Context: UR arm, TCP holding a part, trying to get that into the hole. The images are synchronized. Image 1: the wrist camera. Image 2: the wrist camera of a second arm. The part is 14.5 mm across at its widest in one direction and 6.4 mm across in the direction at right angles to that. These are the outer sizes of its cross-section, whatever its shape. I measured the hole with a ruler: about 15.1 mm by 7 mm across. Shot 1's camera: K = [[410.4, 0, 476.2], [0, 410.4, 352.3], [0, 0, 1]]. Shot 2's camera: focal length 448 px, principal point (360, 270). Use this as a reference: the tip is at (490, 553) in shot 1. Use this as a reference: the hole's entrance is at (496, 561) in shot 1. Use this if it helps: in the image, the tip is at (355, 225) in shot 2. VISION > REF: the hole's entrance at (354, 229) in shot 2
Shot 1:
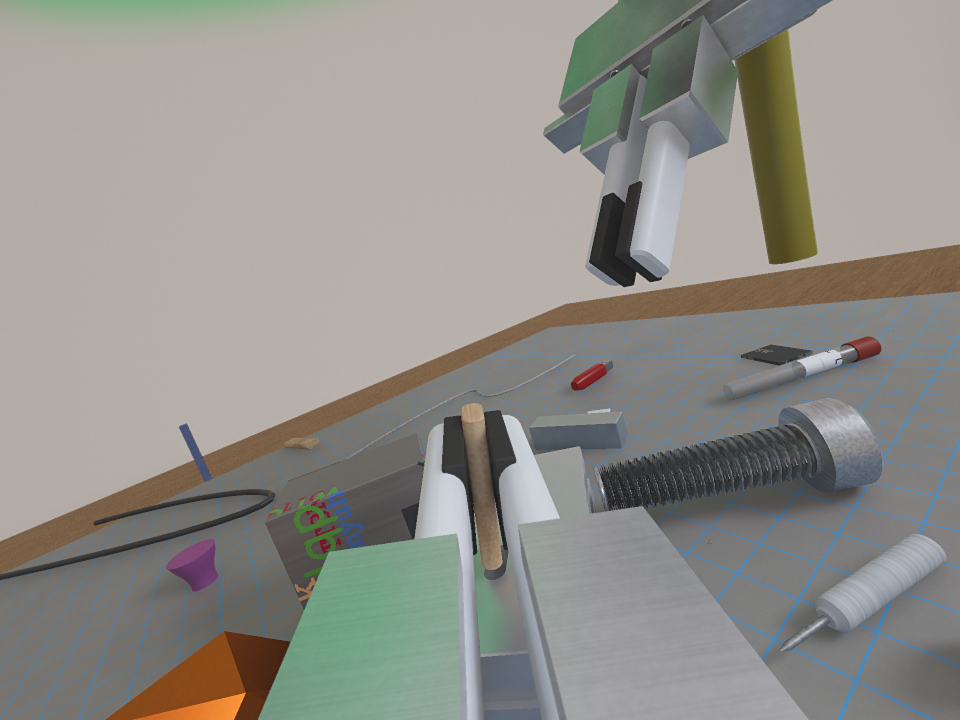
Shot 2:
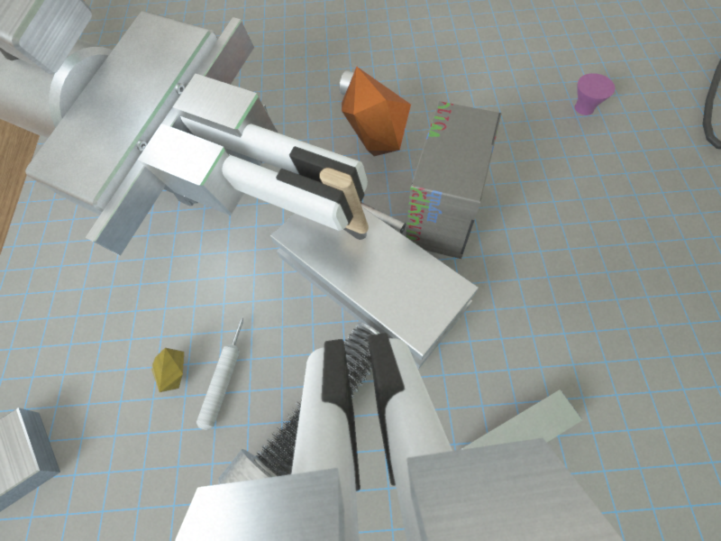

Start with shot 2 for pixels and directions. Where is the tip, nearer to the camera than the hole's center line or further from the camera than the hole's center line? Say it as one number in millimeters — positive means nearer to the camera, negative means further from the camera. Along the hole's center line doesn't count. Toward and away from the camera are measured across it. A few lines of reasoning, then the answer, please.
Shot 2: tip at (355, 225), hole at (354, 229)
Shot 1: tip at (490, 553), hole at (496, 561)
Let g be the gap along the axis, d the offset away from shot 2's camera, and s the offset to the right in shot 2
s ≈ 0.9 mm
In shot 2 it looks 2.1 mm out along the axis: 0.53 g + 0.85 d = 2.1
In shot 1 it looks 2.7 mm out along the axis: 0.8 g - 0.25 d + 0.54 s = 2.7
Solving: g = 3.0 mm, d = 0.6 mm
Answer: -0.6
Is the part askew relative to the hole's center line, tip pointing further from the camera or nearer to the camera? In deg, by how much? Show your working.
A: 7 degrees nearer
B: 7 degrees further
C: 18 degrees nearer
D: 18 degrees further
Tip at (355, 225)
30 mm back along its center line: (344, 197)
If it were straight, that would be at (352, 189)
The difference has a component of 6.7 px nearer to the camera
At about 1.81 px/mm, that's 6.7 / 1.81 = 3.7 mm
Its upper end leans asin(3.7 / 30) = 7° that way, so its tip points further from the camera
Answer: B
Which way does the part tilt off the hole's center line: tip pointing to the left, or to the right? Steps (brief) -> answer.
Tip at (355, 225)
30 mm back along its center line: (344, 197)
If it were straight, that would be at (352, 189)
The difference has a component of 8.9 px to the left
At about 2.22 px/mm, that's 8.9 / 2.22 = 4.0 mm
Its upper end leans asin(4.0 / 30) = 8° that way, so its tip points to the right
Answer: right
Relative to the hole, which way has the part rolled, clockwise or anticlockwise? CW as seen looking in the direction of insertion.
anticlockwise
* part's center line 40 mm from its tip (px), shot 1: (475, 436)
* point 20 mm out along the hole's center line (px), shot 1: (477, 506)
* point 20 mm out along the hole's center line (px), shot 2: (352, 207)
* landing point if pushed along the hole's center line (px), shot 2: (355, 228)
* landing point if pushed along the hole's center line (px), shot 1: (493, 561)
